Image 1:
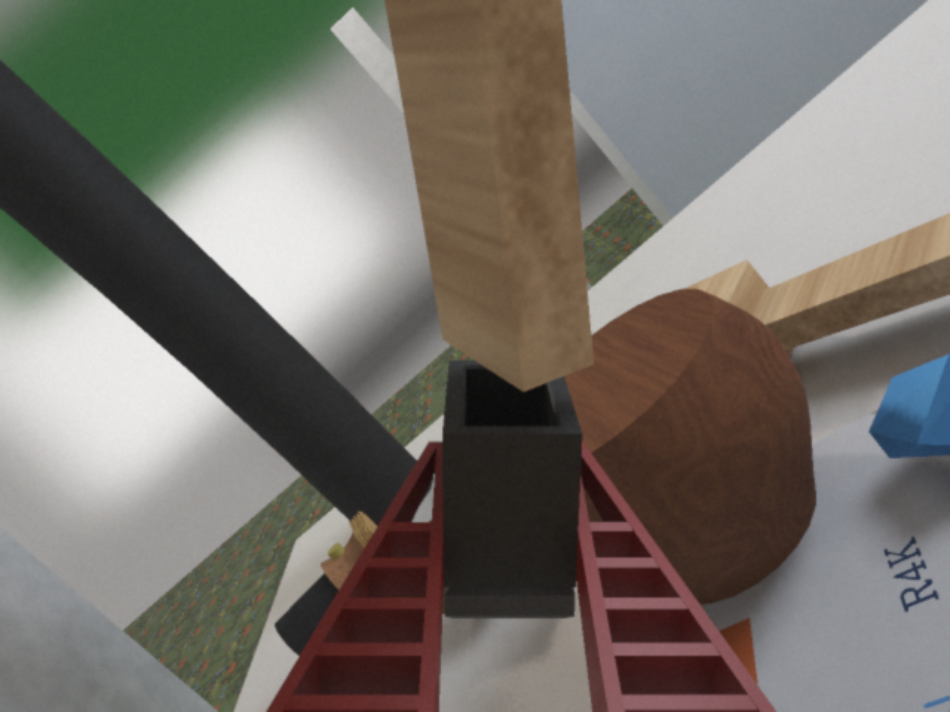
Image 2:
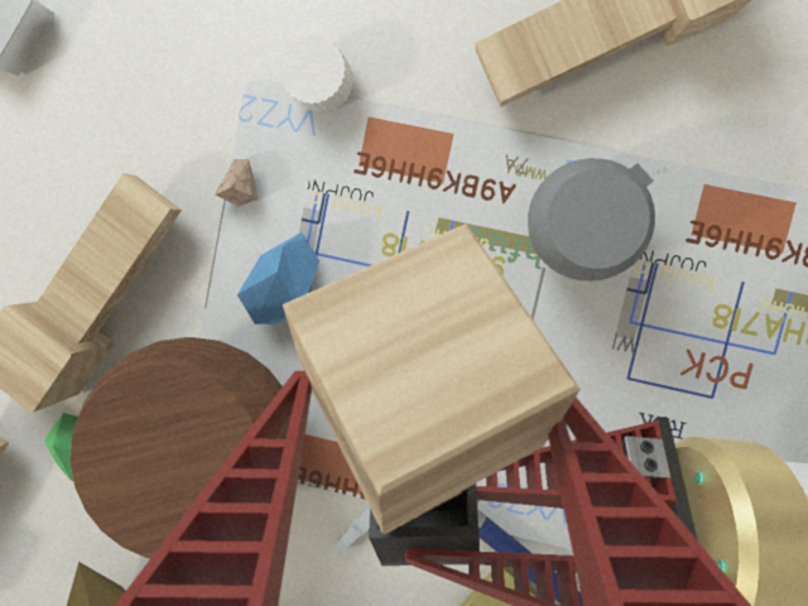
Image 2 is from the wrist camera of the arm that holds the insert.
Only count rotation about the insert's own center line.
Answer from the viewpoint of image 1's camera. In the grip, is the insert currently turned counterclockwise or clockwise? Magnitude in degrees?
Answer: counterclockwise, 28.4 degrees
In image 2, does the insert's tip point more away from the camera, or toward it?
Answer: away
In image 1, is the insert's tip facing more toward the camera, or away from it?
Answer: away
